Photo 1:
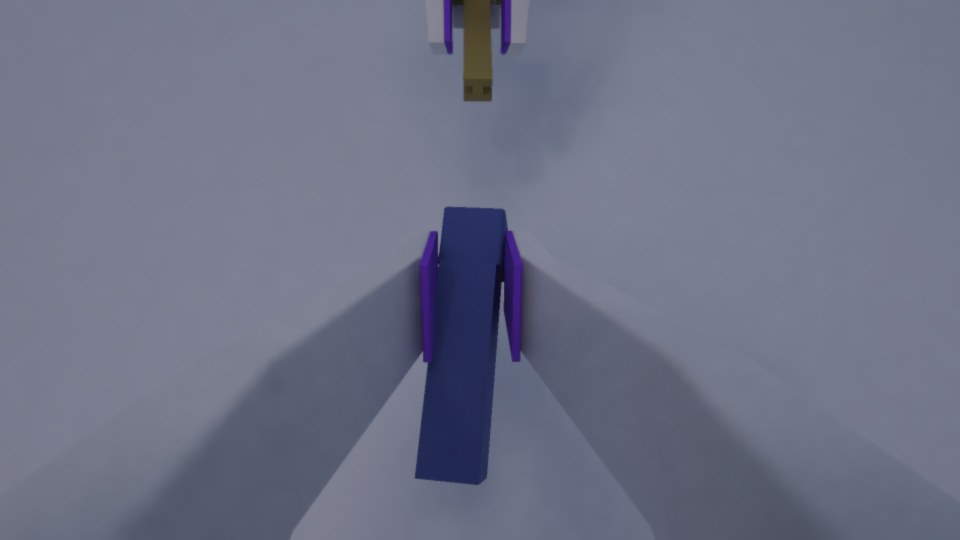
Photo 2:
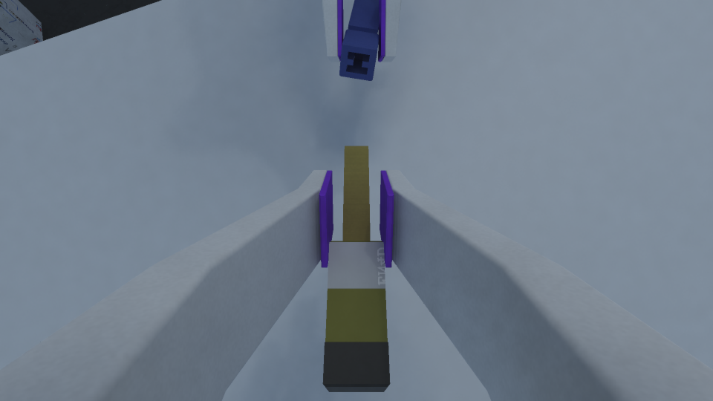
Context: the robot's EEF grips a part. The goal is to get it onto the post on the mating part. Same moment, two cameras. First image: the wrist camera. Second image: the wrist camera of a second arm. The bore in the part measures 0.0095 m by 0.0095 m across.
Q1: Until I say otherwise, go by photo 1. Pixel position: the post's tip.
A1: [477, 90]

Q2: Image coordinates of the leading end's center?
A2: [477, 219]

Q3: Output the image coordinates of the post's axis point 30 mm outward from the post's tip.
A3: [478, 166]

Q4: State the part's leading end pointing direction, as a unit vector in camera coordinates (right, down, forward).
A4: [0.09, -0.95, 0.29]

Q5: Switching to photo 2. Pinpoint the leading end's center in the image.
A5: [357, 63]

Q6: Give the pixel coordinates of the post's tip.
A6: [356, 153]

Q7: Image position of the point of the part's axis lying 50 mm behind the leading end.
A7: [366, 16]

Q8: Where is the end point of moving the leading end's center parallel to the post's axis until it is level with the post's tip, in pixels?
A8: [357, 151]

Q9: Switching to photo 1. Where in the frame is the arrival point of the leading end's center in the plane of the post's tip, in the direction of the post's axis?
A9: [476, 87]

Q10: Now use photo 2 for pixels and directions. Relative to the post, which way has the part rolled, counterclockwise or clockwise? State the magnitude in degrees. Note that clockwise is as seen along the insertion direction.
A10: Counterclockwise, 6°

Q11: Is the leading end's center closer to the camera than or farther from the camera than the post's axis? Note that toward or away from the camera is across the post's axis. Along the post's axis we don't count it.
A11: Closer

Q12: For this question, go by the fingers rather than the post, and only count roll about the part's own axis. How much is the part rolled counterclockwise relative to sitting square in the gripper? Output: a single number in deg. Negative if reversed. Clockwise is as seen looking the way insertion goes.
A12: 7

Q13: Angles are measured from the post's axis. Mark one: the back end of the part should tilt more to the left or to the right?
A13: left

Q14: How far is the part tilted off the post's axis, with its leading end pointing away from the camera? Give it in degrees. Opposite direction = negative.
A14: -12

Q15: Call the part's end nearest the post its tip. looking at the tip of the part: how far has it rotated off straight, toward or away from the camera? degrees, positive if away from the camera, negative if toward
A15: -12°
